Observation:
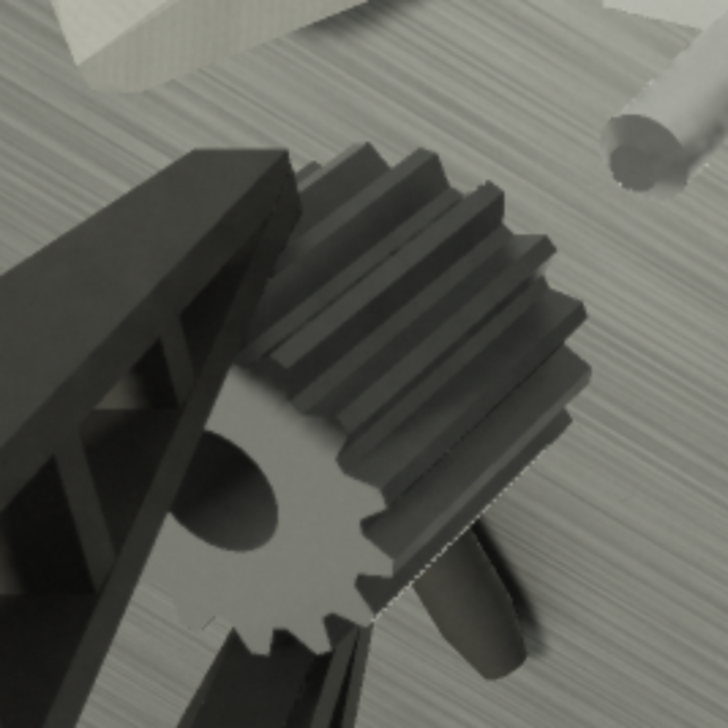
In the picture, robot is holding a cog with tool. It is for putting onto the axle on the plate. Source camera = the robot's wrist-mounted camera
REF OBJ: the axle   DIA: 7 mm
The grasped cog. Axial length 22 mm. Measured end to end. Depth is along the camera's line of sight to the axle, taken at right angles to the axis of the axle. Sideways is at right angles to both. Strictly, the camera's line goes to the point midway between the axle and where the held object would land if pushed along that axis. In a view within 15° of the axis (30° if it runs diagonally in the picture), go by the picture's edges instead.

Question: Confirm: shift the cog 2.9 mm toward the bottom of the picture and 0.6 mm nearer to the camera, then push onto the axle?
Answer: Not yet. Tilt the cog's rear end 3 degrees toward the bottom of the picture and 2 degrees further from the camera, pivoting on its leading end. Then make that move, and slide it straight on.
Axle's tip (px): (633, 168)
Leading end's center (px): (430, 306)
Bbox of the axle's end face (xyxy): [609, 145, 657, 191]
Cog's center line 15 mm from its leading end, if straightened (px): (290, 441)
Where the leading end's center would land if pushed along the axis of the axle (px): (598, 143)
